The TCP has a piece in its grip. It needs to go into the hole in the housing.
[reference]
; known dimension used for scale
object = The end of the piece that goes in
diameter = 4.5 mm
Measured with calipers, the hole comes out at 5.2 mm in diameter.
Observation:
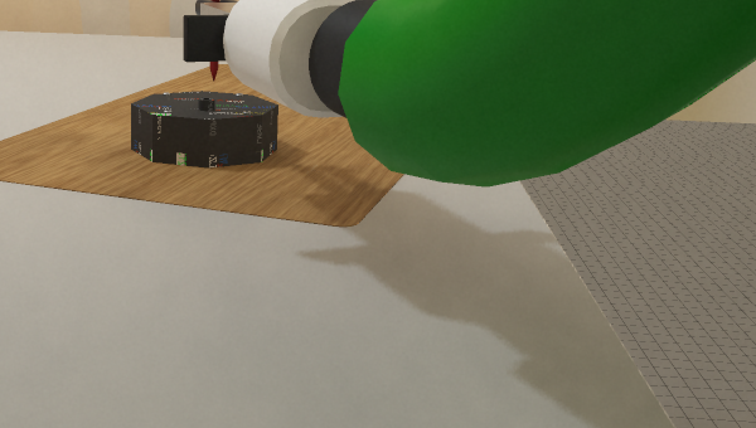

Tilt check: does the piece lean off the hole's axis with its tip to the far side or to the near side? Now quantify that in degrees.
Can't tell exactly from this view: probably between 5.0° to the near side and 30.0° to the far side. A closer look or another angle would help.

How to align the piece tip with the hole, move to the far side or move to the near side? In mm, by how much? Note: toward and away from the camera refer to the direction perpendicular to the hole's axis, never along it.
Unclear from this view: probably between 6.0 mm to the near side and 9.0 mm to the far side. A closer look or another angle would help.

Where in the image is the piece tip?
(213, 80)

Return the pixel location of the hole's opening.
(206, 99)

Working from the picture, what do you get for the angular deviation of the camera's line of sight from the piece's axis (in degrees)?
80.1°

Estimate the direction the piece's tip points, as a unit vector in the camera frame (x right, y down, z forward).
[-0.03, 0.97, 0.24]

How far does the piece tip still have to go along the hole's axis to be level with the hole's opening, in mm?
10.0 mm

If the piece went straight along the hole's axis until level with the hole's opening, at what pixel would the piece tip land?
(213, 100)

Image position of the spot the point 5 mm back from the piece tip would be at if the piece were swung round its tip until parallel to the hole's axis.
(214, 71)
